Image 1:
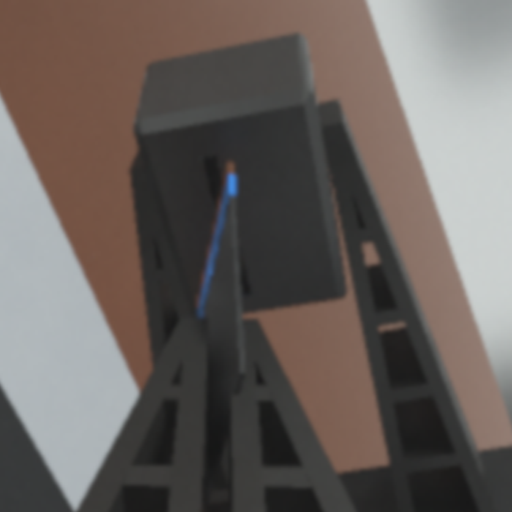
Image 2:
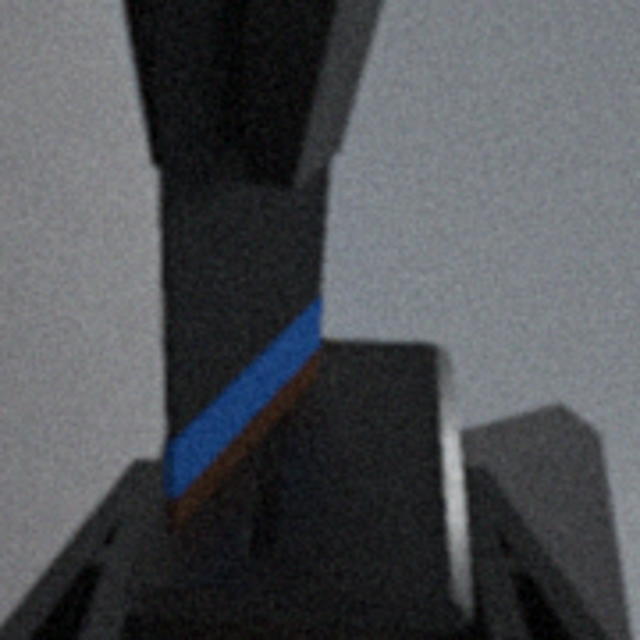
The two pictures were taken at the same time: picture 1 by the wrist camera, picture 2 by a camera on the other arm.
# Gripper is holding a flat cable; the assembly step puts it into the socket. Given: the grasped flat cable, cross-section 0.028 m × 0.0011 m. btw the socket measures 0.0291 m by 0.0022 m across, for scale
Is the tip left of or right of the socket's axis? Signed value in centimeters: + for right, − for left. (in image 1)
-0.22
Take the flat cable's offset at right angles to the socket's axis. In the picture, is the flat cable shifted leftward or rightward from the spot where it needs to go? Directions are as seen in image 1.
It's shifted leftward.
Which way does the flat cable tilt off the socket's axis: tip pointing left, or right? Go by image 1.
Left
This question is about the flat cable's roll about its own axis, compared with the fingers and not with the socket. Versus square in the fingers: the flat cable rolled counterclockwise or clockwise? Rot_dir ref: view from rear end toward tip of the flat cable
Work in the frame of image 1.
Clockwise
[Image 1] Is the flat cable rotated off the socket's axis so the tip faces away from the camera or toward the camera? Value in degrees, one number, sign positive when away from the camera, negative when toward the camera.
0.9
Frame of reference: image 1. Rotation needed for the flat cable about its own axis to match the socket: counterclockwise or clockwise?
Counterclockwise
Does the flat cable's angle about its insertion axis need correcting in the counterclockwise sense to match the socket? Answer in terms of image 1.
Yes.
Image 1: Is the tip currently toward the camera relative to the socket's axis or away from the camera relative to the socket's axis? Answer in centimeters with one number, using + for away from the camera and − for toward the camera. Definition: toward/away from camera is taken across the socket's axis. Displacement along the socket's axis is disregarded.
0.04
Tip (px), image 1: (214,233)
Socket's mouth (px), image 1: (227,230)
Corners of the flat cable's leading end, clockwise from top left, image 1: (227,162), (234,163), (203,296), (197,295)
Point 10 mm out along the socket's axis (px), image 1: (226,265)
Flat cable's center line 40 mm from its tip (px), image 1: (218,397)
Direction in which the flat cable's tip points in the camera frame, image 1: [-0.03, -0.61, 0.79]
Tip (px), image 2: (248,446)
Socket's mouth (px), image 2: (271,452)
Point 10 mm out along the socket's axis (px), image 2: (270,366)
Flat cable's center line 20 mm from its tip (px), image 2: (254,261)
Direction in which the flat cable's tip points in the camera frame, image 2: [-0.06, 0.78, 0.63]
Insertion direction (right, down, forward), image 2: [-0.01, 0.78, 0.63]
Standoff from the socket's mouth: 0.05 cm
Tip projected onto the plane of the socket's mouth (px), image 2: (248,450)
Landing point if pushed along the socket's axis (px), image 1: (214,231)
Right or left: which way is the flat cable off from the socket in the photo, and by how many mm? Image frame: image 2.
Left, 2.2 mm
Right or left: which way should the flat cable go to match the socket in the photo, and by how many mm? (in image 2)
Right, 2.2 mm
